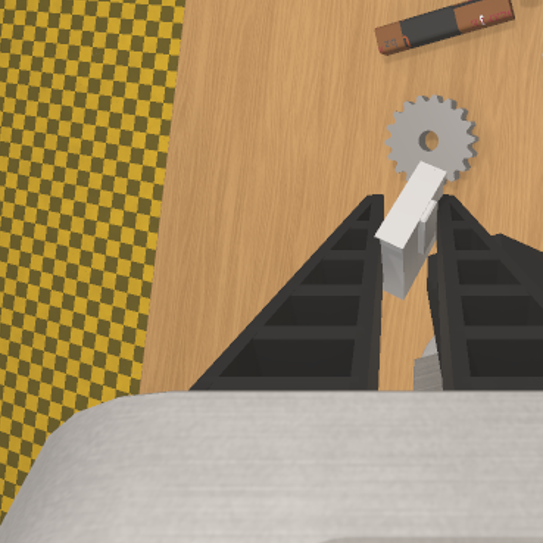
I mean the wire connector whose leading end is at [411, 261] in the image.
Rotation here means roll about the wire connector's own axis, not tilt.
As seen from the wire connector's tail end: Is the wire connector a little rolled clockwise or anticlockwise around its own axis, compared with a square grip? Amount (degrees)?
27 degrees clockwise
